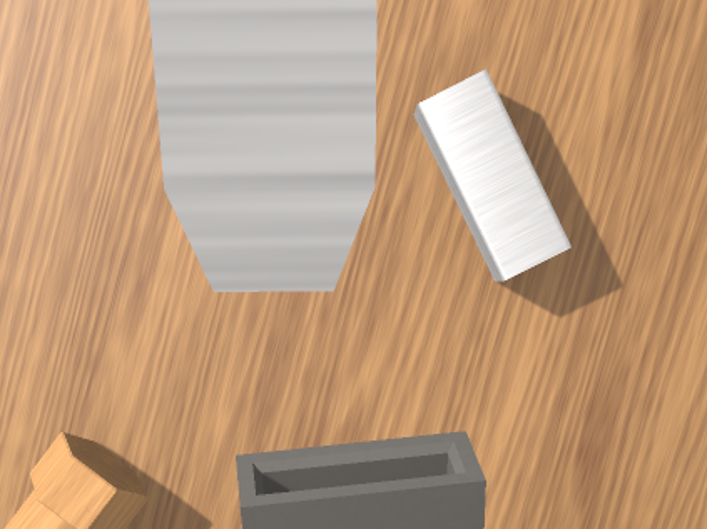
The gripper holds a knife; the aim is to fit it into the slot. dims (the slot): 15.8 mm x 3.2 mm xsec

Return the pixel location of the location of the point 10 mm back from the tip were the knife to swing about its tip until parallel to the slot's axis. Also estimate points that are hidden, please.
(264, 159)
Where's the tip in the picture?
(274, 288)
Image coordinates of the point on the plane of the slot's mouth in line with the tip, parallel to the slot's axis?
(288, 475)
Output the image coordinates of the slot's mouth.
(357, 467)
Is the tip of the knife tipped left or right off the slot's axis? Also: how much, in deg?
2.0° left
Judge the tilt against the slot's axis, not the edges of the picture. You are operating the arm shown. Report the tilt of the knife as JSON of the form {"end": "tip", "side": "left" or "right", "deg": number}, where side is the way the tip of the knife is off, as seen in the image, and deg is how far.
{"end": "tip", "side": "left", "deg": 2.0}
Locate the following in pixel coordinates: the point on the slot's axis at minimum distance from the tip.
(351, 281)
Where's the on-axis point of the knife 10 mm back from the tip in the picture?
(269, 155)
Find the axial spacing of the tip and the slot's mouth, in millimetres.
17
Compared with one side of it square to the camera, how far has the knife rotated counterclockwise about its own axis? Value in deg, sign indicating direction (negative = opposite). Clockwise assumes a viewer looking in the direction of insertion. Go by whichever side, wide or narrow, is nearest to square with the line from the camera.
-3.1
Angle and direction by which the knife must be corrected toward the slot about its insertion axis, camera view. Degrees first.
6.7° counterclockwise
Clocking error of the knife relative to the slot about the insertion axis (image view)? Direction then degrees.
CW 6.7 deg
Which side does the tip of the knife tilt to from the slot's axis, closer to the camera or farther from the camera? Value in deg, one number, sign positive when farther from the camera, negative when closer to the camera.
-4.8
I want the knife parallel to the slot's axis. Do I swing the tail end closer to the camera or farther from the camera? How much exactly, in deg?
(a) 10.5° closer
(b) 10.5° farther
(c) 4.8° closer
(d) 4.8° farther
c
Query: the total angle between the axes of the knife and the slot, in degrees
5.2
